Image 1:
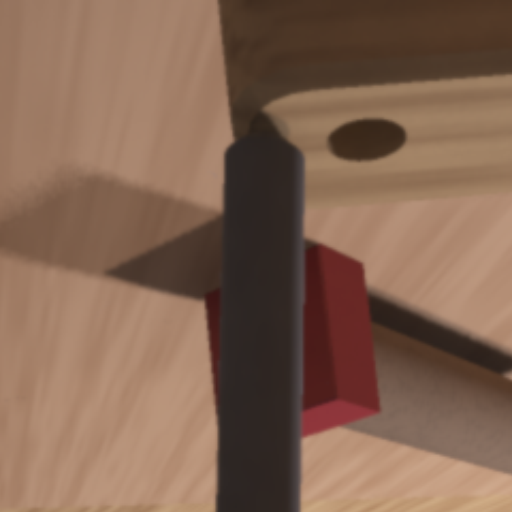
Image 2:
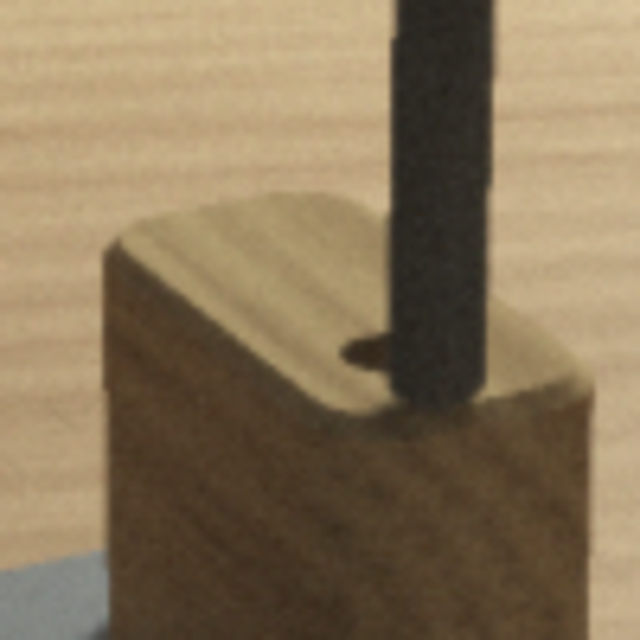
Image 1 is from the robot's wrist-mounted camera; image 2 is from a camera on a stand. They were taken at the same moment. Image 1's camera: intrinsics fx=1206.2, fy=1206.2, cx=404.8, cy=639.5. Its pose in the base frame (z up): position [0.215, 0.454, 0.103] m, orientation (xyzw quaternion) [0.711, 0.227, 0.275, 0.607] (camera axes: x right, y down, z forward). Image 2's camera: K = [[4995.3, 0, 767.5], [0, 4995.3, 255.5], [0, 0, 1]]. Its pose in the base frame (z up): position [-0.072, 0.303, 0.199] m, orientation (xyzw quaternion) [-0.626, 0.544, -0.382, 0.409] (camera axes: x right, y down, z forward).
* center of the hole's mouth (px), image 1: x=366, y=140
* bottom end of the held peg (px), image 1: x=264, y=147
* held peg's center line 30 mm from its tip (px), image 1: x=259, y=441
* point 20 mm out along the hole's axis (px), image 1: x=389, y=333
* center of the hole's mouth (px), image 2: x=389, y=353
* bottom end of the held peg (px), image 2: x=435, y=395
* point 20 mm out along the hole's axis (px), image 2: x=390, y=120
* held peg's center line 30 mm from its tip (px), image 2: x=443, y=55
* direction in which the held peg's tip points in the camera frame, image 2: [-0.05, 0.87, 0.48]
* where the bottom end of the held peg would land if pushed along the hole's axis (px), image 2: x=435, y=400
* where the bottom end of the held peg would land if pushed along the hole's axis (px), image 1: x=264, y=142
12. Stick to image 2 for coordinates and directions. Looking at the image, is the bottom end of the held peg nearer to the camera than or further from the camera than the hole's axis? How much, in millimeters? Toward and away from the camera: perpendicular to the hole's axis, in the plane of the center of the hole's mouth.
nearer, 9.4 mm
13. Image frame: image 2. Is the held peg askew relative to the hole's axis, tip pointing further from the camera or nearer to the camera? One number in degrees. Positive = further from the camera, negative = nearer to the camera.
7
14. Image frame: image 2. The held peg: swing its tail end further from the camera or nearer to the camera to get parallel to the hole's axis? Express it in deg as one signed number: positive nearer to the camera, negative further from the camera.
-7
